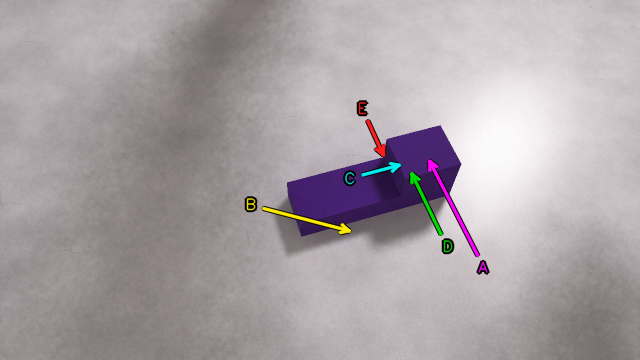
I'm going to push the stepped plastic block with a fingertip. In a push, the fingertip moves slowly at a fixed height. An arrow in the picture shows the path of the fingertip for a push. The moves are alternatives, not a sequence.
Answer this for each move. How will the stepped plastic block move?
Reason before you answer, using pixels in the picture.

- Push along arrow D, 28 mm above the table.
Center of mass: [384, 180]
Path: [440, 234] to [411, 173]
Looking along the push, its line passes 13 mm right of the center of mass.
Pushing on the right turns it counterclockwise.
Answer: It slides, and turns counterclockwise by about 15° (seen from above).

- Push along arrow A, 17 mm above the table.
Center of mass: [384, 180]
Path: [477, 255] to [429, 161]
Looking along the push, its line passes 31 mm right of the center of mass.
Pushing on the right turns it counterclockwise.
Answer: It slides, and turns counterclockwise by about 30° (seen from above).
